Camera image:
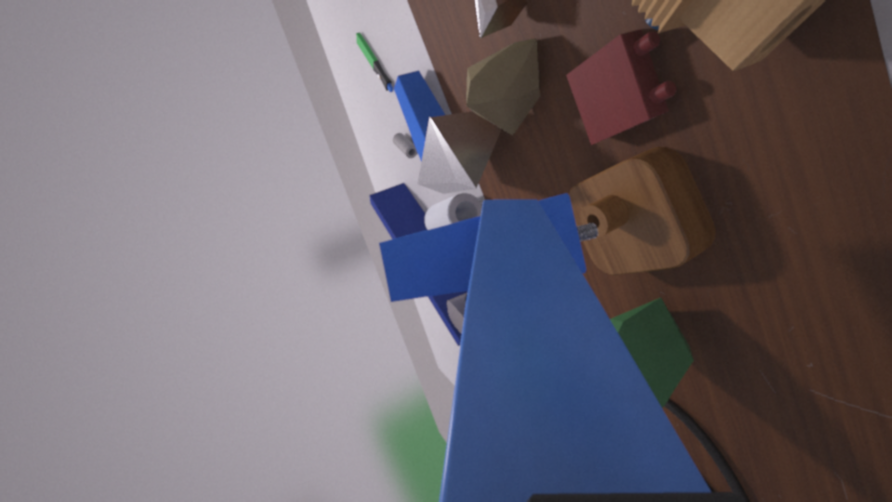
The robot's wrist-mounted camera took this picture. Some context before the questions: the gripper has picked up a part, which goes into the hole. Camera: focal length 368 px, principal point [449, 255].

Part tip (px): [593, 230]
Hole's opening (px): [593, 221]
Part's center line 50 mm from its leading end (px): [466, 256]
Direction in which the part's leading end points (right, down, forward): [0.96, -0.20, 0.18]

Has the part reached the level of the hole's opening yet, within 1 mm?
No
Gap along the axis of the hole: 13.6 mm
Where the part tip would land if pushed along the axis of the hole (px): [618, 217]
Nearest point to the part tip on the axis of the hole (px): [569, 233]

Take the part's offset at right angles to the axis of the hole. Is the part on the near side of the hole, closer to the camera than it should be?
Yes

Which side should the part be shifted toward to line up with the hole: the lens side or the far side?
the far side

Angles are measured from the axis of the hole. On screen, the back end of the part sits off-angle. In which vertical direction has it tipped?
Up

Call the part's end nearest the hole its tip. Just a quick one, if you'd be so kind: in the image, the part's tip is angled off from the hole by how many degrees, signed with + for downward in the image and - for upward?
+14.3°

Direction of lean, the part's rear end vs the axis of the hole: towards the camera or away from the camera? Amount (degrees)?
Away, 8.2°

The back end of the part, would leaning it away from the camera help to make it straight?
No
